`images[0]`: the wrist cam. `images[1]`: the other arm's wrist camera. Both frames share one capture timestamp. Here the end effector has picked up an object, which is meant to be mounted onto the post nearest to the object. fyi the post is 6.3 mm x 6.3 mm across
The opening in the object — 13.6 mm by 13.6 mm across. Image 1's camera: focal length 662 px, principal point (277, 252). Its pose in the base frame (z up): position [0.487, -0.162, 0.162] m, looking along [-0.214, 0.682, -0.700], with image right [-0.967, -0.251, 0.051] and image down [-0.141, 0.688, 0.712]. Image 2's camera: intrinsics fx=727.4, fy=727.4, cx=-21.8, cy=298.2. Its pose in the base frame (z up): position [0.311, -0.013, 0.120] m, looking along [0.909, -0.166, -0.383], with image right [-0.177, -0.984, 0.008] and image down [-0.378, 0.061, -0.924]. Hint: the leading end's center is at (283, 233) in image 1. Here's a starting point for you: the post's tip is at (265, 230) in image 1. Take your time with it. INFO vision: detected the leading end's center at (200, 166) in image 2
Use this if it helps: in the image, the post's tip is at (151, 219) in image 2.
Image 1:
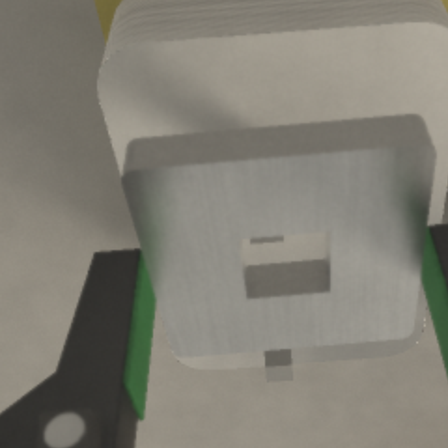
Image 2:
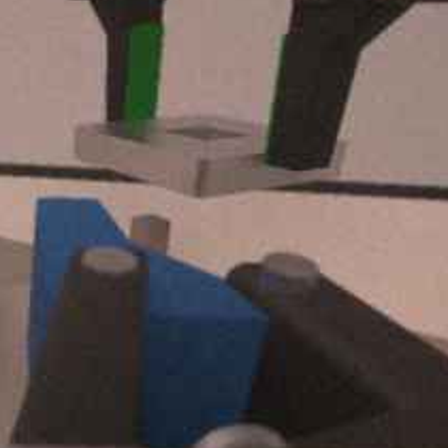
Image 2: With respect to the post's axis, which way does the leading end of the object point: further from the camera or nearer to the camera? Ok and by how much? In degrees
0°

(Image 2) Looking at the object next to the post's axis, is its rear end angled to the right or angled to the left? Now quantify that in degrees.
0°

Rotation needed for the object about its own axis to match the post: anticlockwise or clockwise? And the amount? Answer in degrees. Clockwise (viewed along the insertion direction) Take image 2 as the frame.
clockwise, 1°

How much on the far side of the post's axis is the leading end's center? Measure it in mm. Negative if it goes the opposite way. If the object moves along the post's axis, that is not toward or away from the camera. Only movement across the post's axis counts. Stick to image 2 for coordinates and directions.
4.8

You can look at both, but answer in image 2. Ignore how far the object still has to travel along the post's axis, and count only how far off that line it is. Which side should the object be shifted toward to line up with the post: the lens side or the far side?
the lens side
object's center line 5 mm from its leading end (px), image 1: (285, 255)
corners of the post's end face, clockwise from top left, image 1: (247, 219), (282, 216), (283, 241), (250, 244)
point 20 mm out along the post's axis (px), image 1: (270, 314)
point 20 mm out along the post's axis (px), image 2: (160, 130)
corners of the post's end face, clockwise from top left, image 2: (131, 217), (152, 213), (171, 220), (149, 224)
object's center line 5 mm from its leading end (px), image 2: (203, 144)
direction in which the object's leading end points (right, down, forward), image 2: [-0.01, 0.92, 0.39]
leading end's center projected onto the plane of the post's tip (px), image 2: (194, 216)
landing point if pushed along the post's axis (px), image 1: (279, 186)
